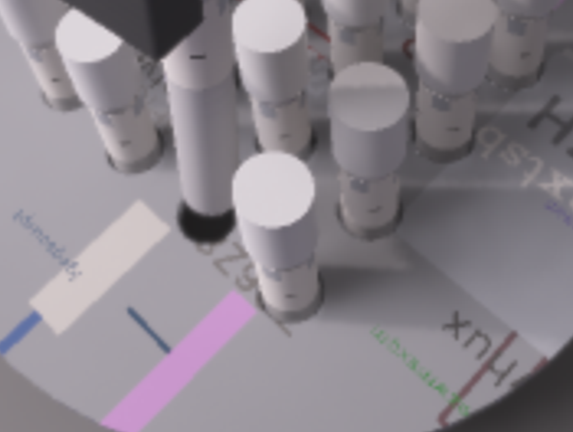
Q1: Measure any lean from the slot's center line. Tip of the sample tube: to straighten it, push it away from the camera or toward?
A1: Away

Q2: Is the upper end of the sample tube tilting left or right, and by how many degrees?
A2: Right, 5 degrees

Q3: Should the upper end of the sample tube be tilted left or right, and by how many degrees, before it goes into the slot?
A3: Left, 5 degrees

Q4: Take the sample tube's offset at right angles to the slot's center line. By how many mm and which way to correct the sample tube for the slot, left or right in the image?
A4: 2 mm left

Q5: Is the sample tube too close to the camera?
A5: Yes.

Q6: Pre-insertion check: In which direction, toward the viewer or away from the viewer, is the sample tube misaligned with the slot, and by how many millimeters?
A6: Toward the viewer, 5 mm

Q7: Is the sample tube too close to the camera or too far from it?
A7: Too close
